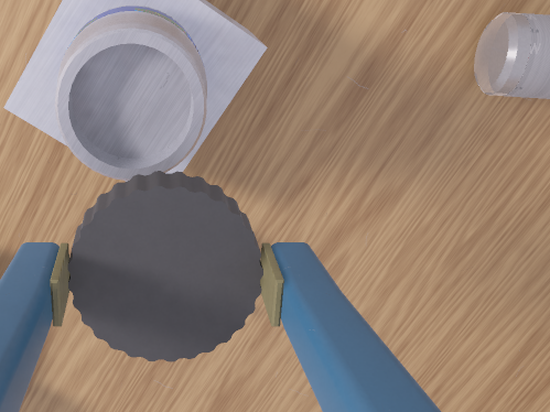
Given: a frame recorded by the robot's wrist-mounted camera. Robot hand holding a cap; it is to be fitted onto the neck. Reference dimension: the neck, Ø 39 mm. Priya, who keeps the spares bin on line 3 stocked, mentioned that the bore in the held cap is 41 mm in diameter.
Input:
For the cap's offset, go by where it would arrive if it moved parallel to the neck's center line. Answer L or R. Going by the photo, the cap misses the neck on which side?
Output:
R
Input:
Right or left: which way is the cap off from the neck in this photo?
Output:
It's off to the right.
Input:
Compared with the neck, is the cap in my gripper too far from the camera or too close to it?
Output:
It's too far from the camera.
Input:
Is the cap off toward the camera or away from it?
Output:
away
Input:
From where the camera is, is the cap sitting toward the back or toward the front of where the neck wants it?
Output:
back
